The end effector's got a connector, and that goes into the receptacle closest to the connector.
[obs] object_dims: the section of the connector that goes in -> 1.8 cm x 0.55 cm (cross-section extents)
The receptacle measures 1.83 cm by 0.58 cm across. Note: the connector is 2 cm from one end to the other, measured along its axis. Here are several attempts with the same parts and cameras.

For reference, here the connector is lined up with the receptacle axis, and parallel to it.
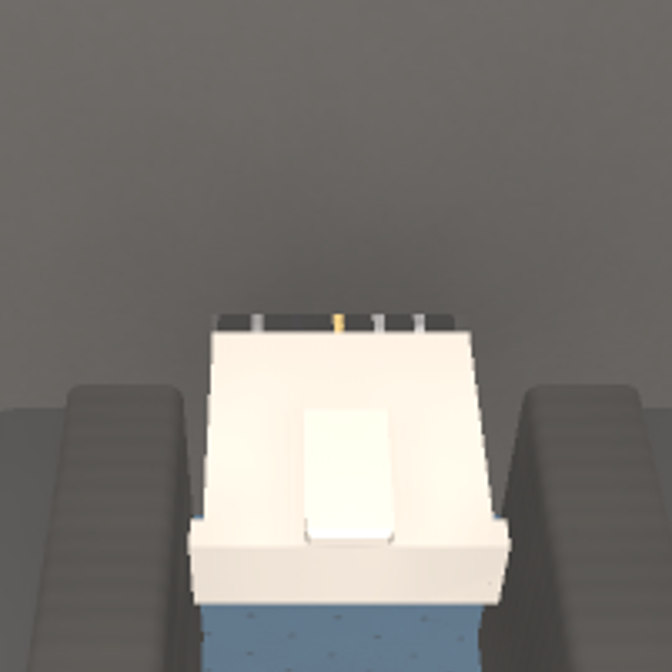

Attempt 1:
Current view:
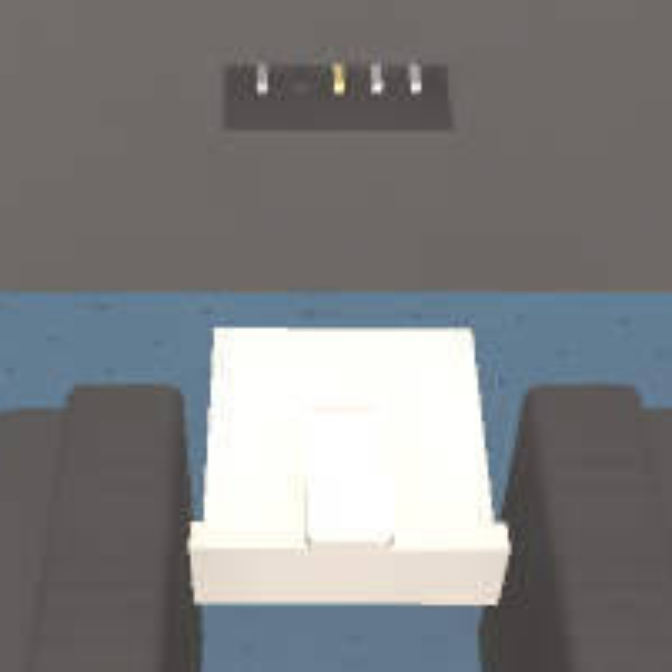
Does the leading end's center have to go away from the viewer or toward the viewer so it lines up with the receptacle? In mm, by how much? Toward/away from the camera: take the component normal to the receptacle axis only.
toward, 7.8 mm

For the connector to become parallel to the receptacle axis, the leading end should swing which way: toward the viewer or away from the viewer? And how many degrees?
away, 2 degrees

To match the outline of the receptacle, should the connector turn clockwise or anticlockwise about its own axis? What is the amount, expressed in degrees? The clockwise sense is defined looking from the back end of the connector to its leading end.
0 degrees

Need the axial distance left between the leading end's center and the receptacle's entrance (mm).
20.2 mm

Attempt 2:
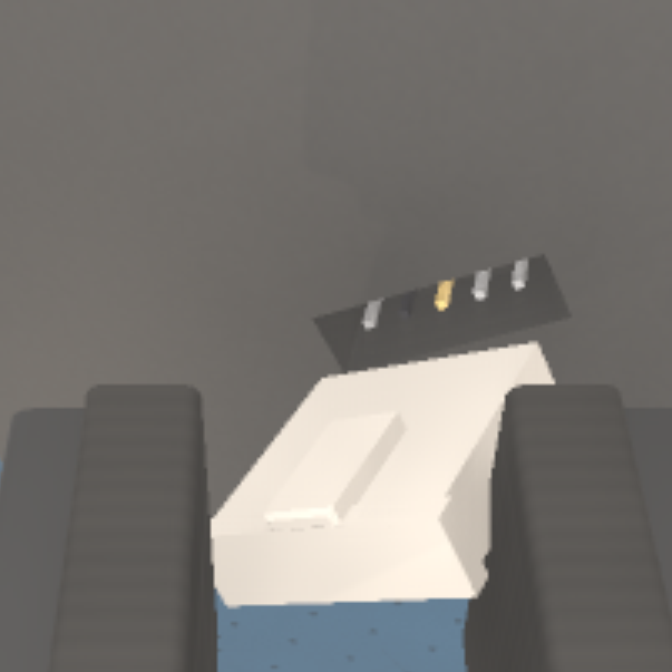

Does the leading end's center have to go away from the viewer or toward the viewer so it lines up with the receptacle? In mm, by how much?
toward, 2.7 mm

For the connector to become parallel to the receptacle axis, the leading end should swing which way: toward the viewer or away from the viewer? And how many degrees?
toward, 2 degrees

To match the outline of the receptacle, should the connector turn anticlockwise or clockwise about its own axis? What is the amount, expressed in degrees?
clockwise, 2 degrees

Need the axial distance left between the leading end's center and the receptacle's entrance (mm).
4.7 mm

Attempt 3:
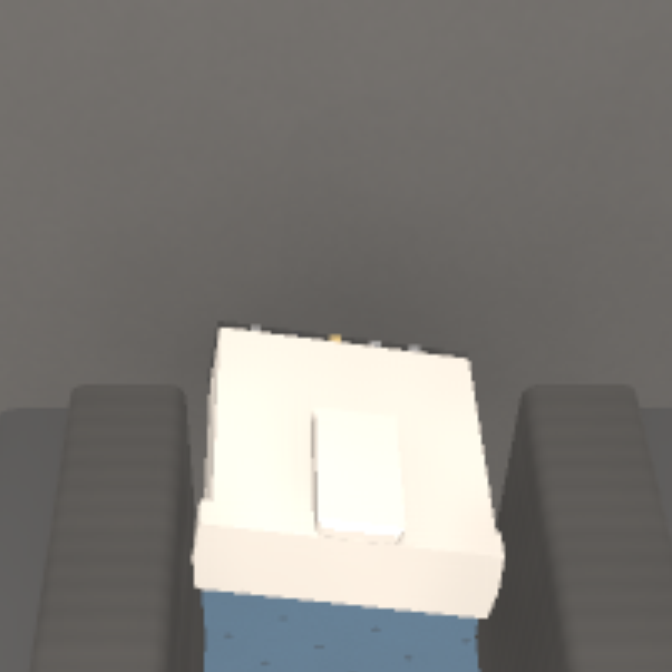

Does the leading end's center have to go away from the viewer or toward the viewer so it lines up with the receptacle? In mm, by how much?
0.0 mm

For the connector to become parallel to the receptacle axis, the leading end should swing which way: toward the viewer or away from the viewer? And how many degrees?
0 degrees

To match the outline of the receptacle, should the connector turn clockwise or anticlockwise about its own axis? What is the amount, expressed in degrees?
0 degrees

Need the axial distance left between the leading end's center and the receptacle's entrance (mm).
0.2 mm

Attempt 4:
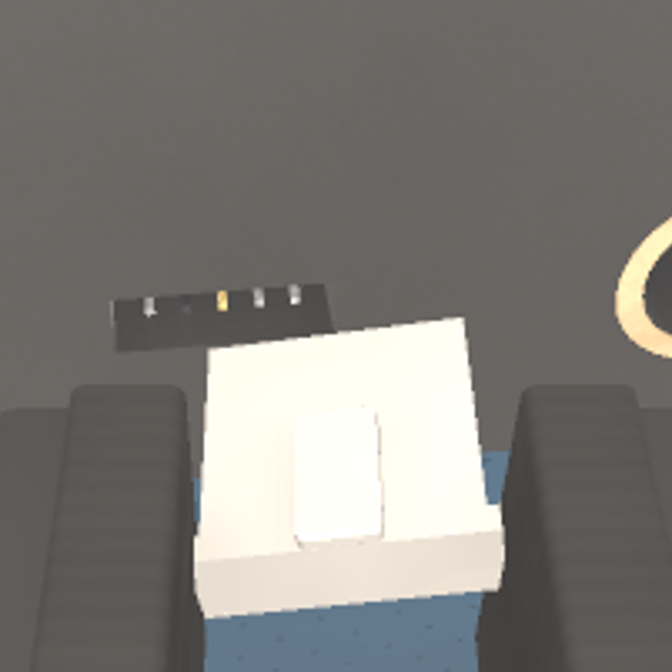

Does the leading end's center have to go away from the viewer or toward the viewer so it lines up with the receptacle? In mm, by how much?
away, 5.7 mm

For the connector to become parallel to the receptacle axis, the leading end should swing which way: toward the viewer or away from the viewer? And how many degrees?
toward, 1 degree

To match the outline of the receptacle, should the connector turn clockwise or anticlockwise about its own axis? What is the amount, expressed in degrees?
clockwise, 10 degrees

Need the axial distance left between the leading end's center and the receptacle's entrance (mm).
12.5 mm

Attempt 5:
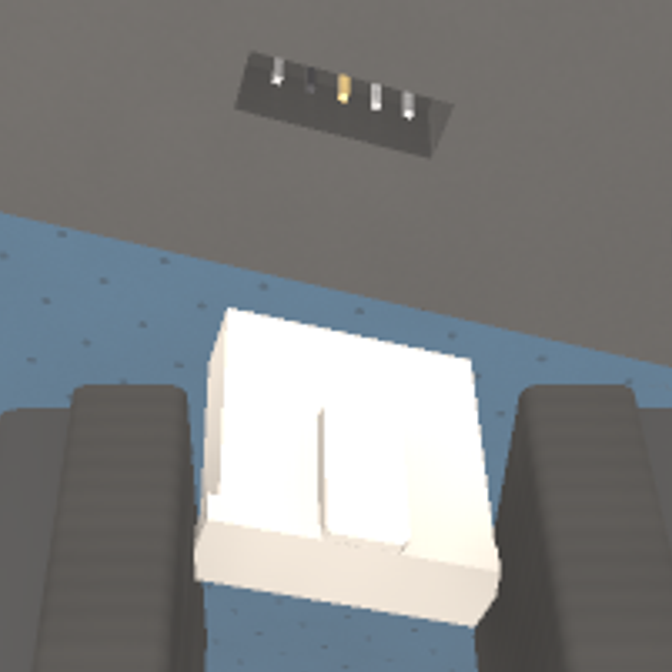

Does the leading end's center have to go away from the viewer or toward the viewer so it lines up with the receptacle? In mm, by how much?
toward, 1.7 mm

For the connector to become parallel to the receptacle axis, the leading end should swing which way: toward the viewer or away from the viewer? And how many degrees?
away, 2 degrees

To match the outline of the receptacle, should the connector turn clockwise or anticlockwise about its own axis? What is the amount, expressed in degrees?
anticlockwise, 1 degree

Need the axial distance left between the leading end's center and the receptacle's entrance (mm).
30.6 mm

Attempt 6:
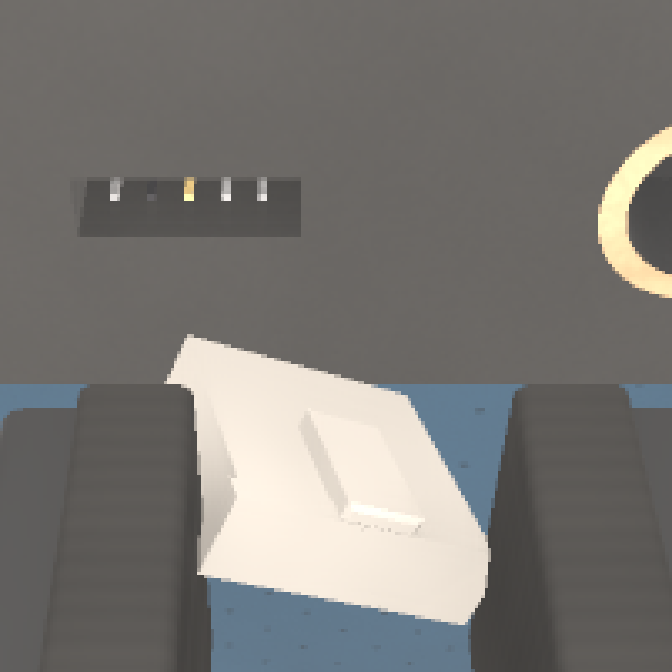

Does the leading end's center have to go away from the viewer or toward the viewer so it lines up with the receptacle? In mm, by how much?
toward, 3.2 mm

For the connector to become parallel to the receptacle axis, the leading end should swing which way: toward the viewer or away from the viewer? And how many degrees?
toward, 12 degrees

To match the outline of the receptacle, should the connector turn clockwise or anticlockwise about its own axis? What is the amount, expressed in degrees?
anticlockwise, 26 degrees

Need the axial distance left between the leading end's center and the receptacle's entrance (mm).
17.3 mm

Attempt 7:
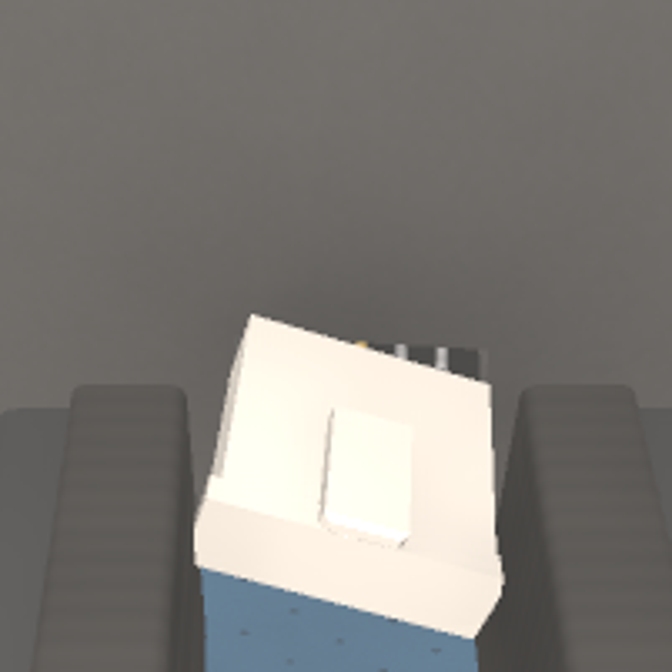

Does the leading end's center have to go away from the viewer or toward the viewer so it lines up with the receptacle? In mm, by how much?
0.0 mm

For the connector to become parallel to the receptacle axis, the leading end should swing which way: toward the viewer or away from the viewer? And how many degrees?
0 degrees

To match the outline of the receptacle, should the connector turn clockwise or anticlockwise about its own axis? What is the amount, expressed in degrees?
anticlockwise, 16 degrees

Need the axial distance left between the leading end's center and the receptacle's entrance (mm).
0.1 mm
